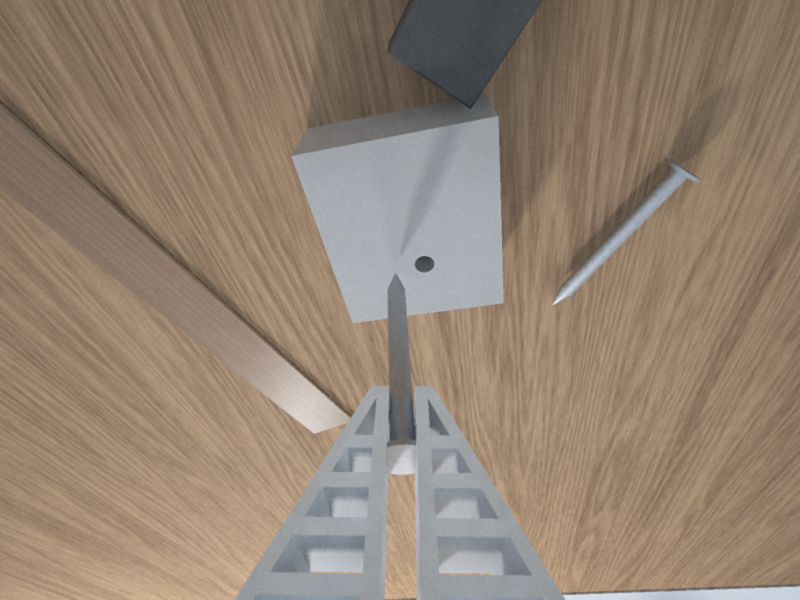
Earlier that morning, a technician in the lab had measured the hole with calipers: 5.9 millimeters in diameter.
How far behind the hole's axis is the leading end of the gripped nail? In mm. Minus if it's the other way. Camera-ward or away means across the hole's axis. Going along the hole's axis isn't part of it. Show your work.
Leading end at (395, 274), hole at (424, 264)
Gap along the axis ≈ 2.8 mm
Pushed straight in, it lands at (395, 268)
Its miss has a component of 3.9 px away from the viewer
Scale that way ≈ 2.76 px/mm
Offset = 3.9 / 2.76 = 1.4 mm
=> 1.4
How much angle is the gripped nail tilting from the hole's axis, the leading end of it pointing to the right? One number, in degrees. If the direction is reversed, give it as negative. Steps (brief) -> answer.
Leading end at (395, 274)
50 mm back along its center line: (402, 428)
If it were straight, that would be at (390, 428)
The difference has a component of 11.3 px to the right
At about 5.11 px/mm, that's 11.3 / 5.11 = 2.2 mm
Its rear end leans asin(2.2 / 50) = 3° that way, so its leading end points to the left
=> -3
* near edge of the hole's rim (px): (424, 256)
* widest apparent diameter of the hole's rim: 20 px
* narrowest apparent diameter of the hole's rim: 16 px
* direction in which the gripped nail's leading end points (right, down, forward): [-0.03, -0.65, 0.76]
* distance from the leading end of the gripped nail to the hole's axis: 8.6 mm
